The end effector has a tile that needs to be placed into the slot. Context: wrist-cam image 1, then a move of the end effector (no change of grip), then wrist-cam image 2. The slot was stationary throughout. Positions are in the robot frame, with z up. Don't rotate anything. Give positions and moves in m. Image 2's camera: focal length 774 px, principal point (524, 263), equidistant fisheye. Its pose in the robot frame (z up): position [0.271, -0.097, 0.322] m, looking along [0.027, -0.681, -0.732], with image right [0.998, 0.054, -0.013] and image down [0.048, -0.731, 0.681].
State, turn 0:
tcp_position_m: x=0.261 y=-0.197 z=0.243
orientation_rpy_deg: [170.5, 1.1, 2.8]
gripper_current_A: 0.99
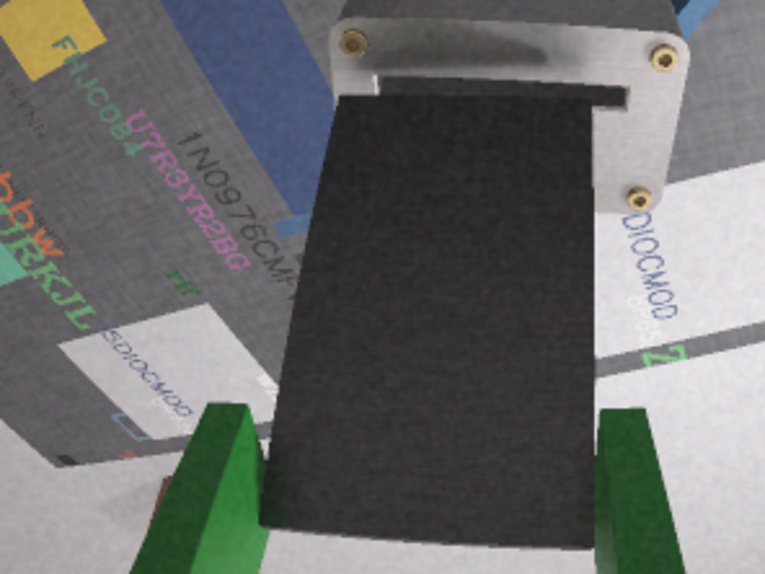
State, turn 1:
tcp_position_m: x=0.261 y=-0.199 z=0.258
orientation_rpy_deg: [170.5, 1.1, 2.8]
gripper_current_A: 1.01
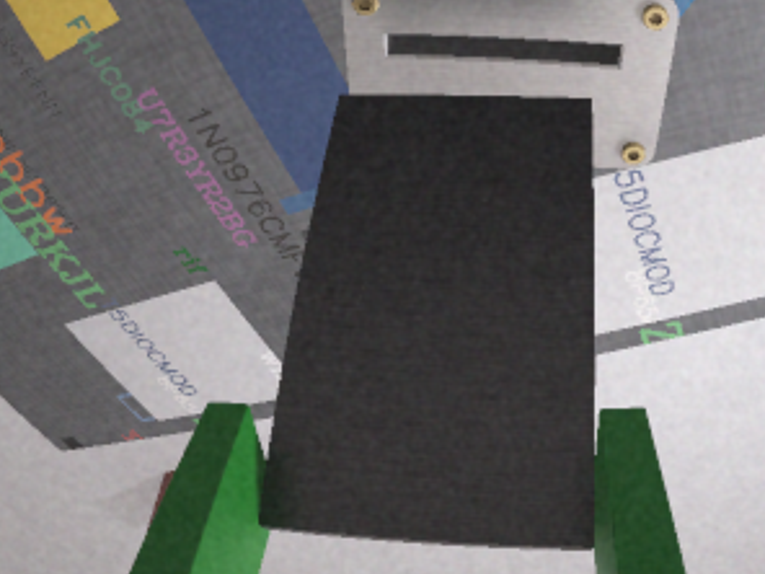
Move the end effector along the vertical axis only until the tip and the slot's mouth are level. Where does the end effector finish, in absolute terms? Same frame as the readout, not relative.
x=0.261 y=-0.199 z=0.235

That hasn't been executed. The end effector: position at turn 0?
x=0.261 y=-0.197 z=0.243

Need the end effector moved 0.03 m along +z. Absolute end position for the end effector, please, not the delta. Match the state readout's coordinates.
x=0.261 y=-0.199 z=0.288
